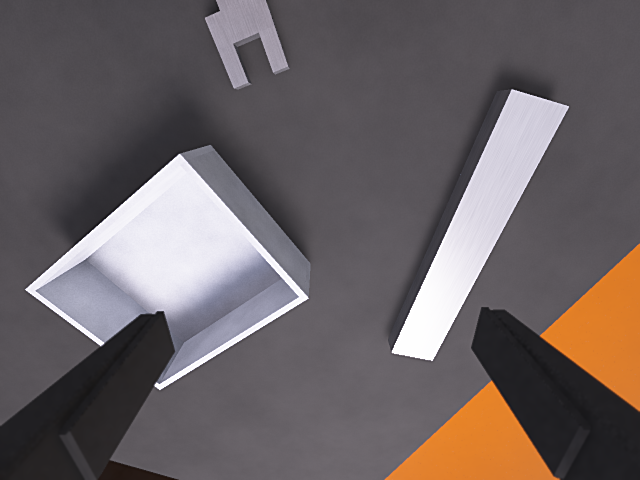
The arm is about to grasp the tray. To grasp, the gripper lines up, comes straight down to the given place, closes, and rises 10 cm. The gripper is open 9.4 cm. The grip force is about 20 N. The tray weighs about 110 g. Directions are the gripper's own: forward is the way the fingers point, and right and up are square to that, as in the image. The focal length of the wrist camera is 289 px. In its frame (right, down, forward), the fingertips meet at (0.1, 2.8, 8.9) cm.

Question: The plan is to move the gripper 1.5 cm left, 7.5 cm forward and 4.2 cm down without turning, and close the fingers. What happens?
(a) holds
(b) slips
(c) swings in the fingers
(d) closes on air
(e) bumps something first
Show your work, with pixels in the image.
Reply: Open fingertips: (220, 301) and (375, 299)
Their height above the table: 4.9 cm
Way in: clear.
Between the pads: nothing. They close 0.4 cm short of it.
Answer: d
